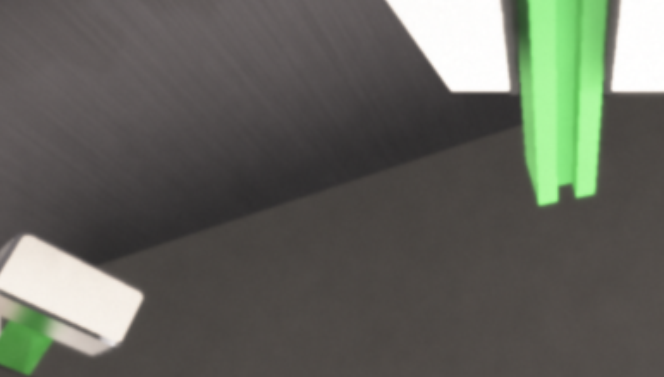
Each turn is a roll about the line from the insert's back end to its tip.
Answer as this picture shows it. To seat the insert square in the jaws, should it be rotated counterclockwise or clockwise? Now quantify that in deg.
Clockwise, 14°
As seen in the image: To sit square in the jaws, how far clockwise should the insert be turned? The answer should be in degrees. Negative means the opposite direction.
14
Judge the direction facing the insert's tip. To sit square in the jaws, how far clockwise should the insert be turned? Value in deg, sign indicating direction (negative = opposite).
-14
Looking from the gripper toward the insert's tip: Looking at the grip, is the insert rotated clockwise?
No
